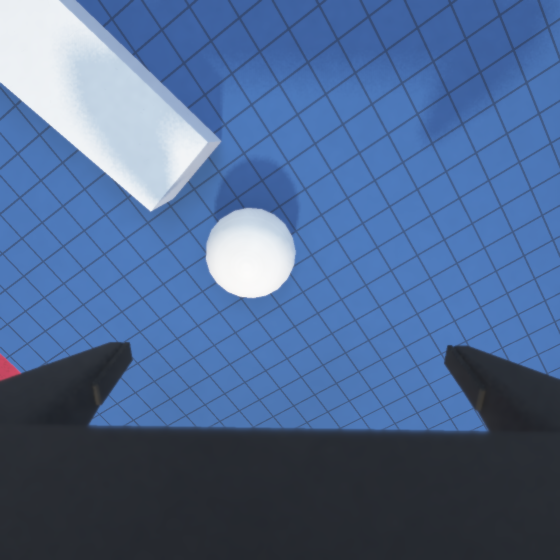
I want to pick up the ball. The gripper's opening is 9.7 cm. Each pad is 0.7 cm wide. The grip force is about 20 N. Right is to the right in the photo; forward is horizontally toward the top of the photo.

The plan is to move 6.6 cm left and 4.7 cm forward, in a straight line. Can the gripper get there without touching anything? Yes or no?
Yes
